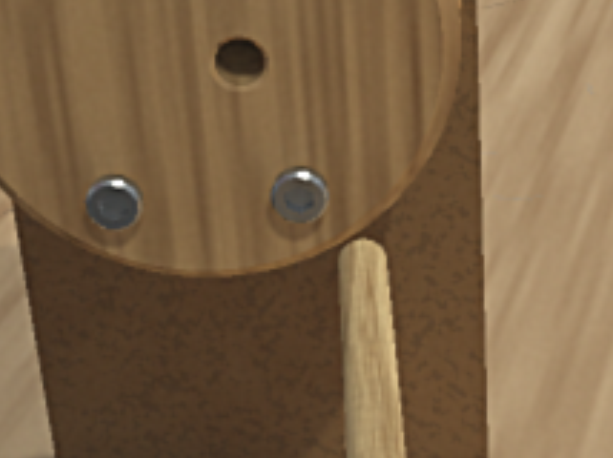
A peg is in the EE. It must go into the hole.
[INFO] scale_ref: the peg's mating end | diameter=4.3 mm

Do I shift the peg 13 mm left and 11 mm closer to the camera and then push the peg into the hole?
Not yet. Tilt the peg's tail end 2° left and 6° farther from the camera, pivoting on its leading end. Then make that move, and push it straight in.
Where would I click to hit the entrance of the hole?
(239, 64)
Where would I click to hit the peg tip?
(362, 260)
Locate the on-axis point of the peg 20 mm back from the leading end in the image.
(369, 363)
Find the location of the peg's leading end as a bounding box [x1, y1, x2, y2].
[338, 238, 386, 281]
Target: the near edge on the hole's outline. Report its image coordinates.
(241, 40)
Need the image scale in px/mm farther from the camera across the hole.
9.8
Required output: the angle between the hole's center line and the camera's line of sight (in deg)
24
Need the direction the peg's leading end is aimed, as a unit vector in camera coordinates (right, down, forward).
[0.01, -0.42, 0.91]
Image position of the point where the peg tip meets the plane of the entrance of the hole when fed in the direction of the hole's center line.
(365, 179)
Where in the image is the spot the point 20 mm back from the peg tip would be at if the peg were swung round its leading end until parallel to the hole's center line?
(357, 384)
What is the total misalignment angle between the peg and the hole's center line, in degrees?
6
